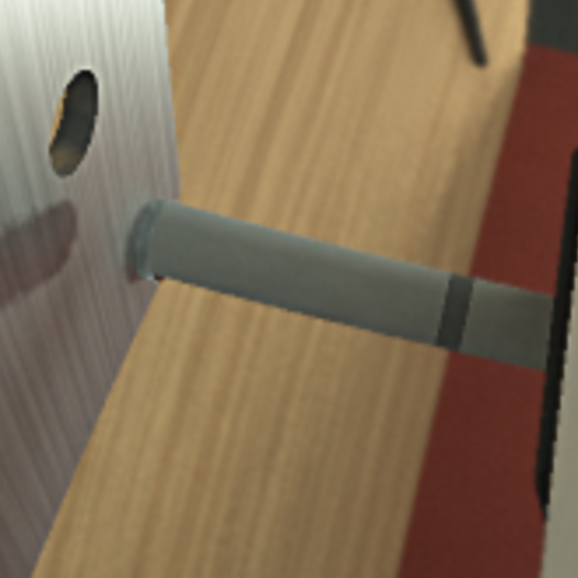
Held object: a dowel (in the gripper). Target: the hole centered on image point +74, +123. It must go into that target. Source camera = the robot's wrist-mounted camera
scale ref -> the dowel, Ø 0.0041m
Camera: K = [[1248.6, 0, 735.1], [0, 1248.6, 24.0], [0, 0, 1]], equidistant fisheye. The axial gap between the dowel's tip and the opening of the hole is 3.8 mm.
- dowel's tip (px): (161, 237)
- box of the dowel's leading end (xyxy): [148, 200, 172, 274]
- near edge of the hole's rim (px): (54, 115)
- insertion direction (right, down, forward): [-0.97, -0.24, -0.09]
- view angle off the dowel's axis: 77°
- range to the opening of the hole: 6.4 cm
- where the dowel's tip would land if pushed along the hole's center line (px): (99, 218)
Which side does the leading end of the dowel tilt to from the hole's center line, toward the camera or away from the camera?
toward
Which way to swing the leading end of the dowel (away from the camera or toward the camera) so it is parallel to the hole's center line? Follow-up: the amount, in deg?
5° away
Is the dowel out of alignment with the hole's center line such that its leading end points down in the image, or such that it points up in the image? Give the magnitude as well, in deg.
1° down
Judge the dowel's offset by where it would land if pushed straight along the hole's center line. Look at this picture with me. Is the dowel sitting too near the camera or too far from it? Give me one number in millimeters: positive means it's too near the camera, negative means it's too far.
-6.9 mm
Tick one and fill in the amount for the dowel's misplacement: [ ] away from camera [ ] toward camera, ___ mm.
Away from camera, 6.9 mm
